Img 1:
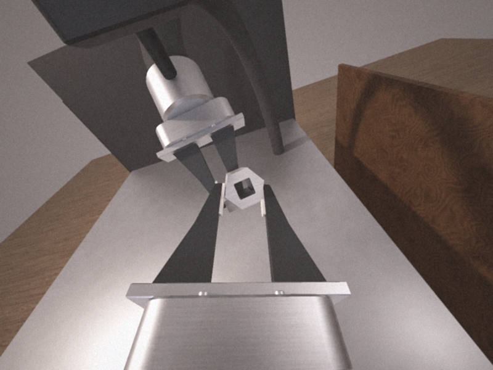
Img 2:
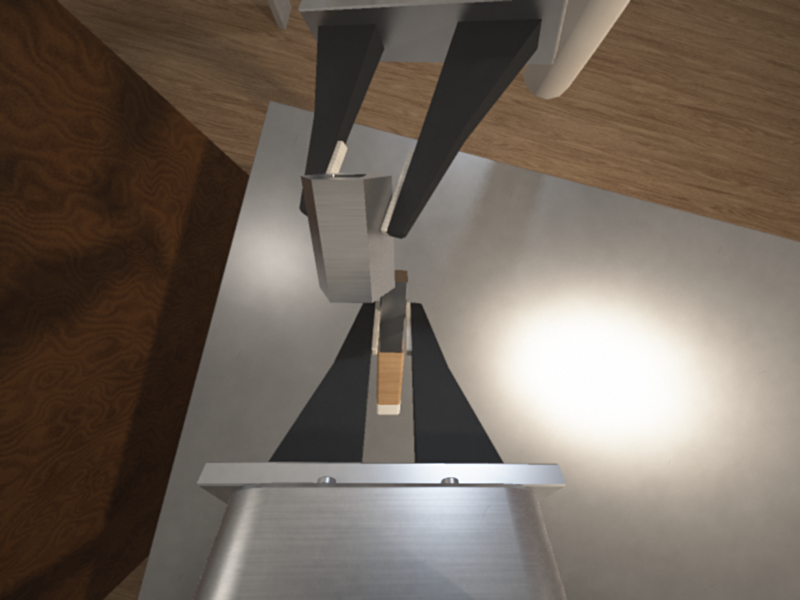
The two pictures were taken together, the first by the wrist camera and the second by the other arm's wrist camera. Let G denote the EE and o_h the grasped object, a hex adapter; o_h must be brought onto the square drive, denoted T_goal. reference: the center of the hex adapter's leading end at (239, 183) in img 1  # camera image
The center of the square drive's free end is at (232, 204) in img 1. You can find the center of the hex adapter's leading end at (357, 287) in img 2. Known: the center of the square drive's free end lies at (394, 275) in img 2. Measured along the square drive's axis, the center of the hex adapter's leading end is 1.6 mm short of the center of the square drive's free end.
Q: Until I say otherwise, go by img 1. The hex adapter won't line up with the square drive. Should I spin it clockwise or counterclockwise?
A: Spin it 3° counterclockwise.
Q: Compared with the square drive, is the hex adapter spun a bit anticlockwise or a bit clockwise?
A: clockwise
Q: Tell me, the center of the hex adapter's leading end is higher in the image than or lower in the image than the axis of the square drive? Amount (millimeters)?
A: 21.4 mm higher
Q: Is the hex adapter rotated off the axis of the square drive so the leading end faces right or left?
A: left
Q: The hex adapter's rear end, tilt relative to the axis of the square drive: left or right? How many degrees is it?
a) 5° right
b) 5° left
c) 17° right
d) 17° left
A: a
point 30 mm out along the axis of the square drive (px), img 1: (231, 211)
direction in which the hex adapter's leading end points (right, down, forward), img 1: [-0.16, -0.14, 0.98]
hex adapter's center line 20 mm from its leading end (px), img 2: (352, 240)
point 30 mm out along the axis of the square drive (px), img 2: (397, 210)
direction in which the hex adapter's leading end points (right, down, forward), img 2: [0.00, 0.87, 0.49]
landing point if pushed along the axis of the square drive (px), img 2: (357, 291)
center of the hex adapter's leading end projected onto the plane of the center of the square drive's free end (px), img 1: (239, 183)
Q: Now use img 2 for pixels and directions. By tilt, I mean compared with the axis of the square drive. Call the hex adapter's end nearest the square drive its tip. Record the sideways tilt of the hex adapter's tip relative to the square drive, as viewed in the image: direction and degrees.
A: Right, 4°
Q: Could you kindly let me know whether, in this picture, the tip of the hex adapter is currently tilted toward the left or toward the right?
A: The tip is tilted toward the right.
